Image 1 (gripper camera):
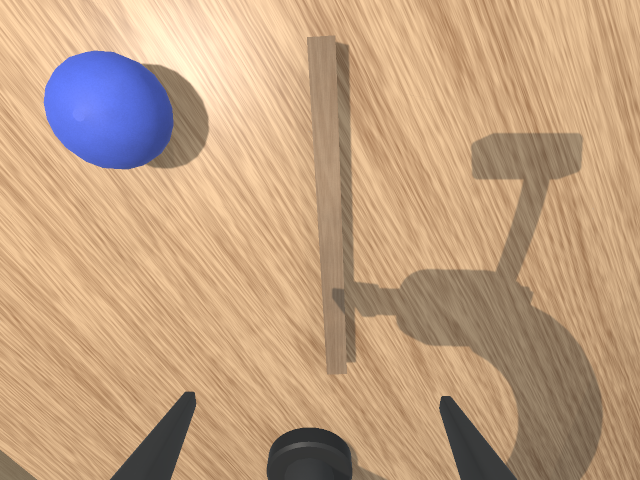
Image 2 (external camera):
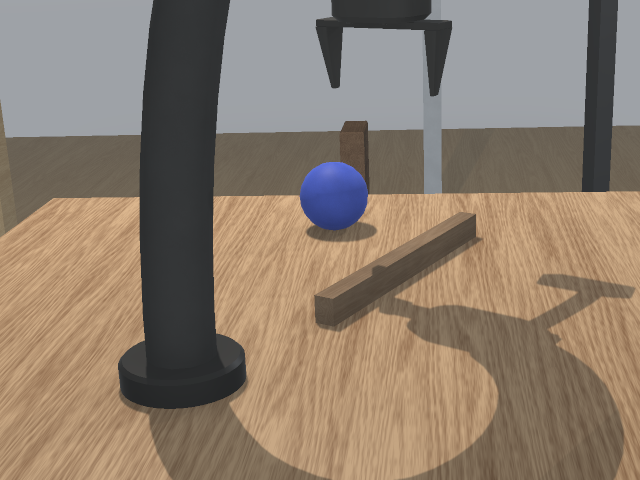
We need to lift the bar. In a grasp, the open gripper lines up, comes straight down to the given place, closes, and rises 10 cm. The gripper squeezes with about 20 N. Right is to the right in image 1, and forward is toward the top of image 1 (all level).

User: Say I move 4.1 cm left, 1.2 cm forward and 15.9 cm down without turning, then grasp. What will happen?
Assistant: A finger hits the bar on the way in.
